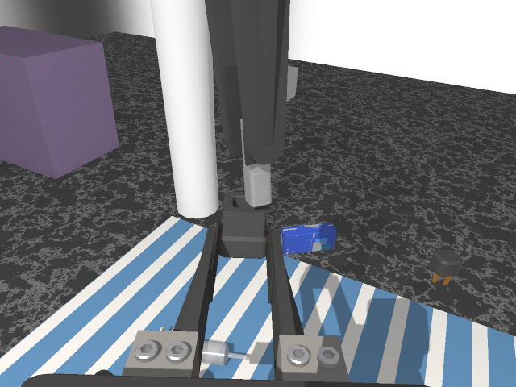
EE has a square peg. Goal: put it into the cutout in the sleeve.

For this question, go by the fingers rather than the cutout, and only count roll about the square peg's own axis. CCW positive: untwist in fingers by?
+12.1°

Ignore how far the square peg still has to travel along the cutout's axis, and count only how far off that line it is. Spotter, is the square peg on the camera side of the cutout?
Yes

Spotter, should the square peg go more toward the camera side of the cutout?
No

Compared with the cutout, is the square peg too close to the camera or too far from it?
Too close

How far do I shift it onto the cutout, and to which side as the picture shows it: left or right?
5.9 mm to the left

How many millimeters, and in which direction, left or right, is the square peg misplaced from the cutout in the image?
5.9 mm, right

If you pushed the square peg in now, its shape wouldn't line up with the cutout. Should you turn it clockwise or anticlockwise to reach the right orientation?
Turn it clockwise.

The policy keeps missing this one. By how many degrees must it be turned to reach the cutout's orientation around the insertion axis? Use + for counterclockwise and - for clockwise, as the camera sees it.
-21.3°

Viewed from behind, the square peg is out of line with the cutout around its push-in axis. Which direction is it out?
Counterclockwise

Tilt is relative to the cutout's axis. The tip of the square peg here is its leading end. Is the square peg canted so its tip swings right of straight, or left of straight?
Right
